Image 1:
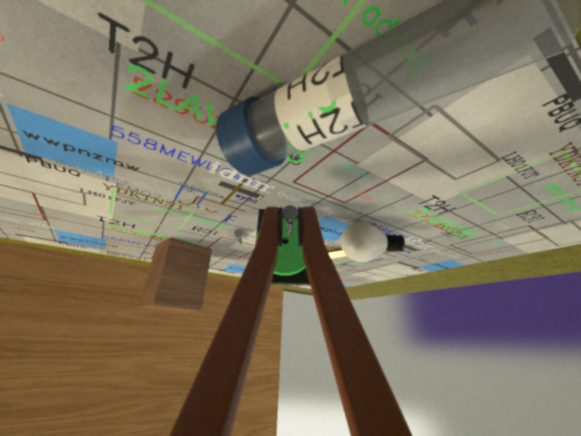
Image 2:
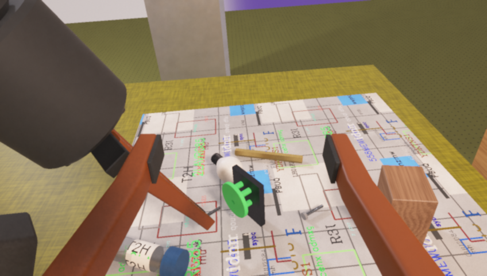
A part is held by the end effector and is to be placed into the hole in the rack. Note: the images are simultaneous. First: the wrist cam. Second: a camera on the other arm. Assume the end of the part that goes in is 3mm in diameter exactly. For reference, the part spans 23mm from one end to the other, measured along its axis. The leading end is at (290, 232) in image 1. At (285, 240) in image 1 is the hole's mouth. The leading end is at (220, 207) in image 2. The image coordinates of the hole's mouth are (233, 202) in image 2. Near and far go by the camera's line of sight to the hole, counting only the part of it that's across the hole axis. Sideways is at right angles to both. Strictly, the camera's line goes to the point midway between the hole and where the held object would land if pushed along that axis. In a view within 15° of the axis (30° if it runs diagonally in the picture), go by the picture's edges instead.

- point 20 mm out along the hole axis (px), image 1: (284, 226)
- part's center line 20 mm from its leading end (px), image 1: (290, 215)
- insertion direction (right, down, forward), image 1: [0.00, 0.45, 0.89]
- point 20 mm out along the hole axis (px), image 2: (213, 213)
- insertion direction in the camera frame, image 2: [0.78, -0.39, 0.48]
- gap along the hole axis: 11.6 mm
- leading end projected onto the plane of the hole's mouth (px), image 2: (231, 200)
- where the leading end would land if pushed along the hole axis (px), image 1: (290, 240)

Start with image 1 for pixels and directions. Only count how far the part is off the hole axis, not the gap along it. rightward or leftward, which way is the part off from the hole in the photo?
rightward

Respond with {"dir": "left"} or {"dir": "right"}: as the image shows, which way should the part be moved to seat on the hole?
{"dir": "left"}

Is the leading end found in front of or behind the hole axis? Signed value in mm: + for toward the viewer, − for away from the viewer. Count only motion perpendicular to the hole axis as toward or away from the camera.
-0.2

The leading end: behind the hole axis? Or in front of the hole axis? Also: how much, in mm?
behind, 0.2 mm

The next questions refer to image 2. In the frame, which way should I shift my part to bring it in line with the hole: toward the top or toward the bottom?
bottom

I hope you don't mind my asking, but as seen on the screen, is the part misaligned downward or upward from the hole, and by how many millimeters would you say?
Upward, 1.8 mm
